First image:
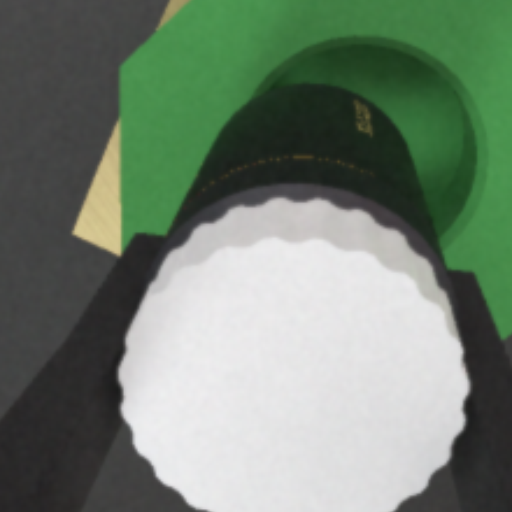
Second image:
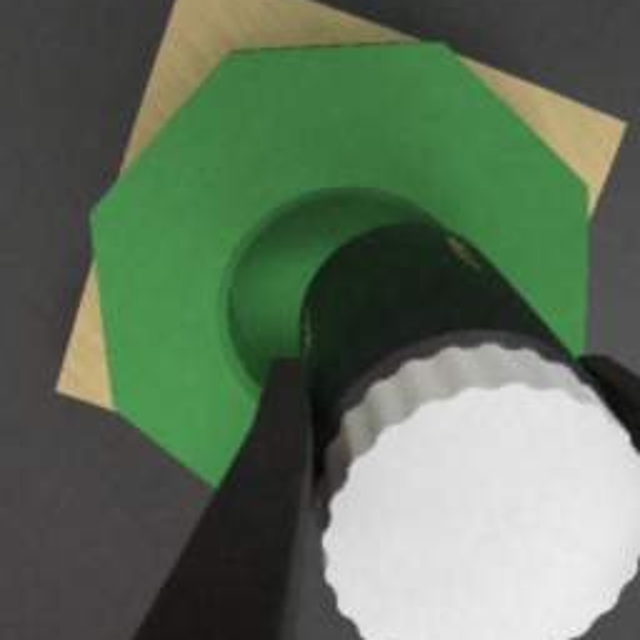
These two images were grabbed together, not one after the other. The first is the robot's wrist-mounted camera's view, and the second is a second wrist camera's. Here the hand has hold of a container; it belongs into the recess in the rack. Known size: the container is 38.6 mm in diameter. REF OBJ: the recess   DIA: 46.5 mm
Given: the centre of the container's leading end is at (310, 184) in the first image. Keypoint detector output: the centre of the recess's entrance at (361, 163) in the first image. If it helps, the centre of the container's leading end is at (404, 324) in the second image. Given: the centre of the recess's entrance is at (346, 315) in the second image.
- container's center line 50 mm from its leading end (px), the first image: (300, 300)
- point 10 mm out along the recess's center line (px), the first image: (363, 178)
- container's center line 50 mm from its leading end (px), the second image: (453, 442)
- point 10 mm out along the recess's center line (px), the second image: (350, 331)
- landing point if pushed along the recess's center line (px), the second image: (396, 305)
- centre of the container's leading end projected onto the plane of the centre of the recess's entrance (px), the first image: (311, 166)
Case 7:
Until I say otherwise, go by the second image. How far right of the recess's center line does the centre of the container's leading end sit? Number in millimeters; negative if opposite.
10
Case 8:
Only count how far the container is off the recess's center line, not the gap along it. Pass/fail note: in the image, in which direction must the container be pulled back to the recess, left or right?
Left
